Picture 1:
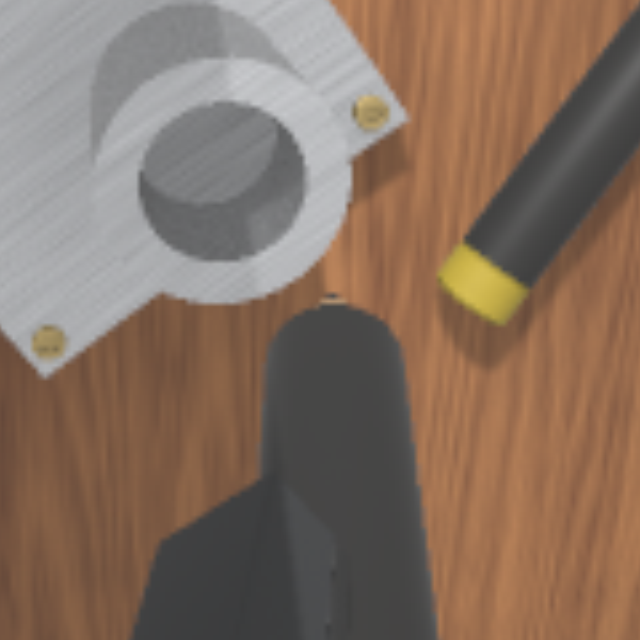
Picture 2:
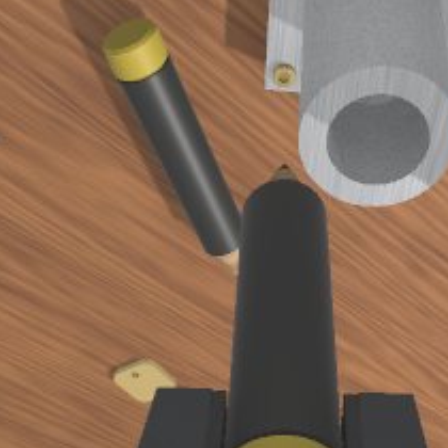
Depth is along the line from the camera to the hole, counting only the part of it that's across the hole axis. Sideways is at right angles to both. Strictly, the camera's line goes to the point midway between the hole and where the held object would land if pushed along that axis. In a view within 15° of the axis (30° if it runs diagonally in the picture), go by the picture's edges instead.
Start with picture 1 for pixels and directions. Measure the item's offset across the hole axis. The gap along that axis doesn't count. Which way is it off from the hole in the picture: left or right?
Right
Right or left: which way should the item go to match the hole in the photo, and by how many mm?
Left, 7 mm
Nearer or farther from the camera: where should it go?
nearer
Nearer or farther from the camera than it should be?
farther
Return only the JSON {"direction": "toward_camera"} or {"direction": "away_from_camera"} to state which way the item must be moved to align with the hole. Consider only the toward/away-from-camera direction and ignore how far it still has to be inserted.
{"direction": "toward_camera"}
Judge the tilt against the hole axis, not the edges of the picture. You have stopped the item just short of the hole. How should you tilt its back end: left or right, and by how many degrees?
Right, 10°
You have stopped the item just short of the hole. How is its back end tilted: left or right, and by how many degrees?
Left, 10°
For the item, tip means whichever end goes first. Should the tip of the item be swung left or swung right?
It should be swung left.
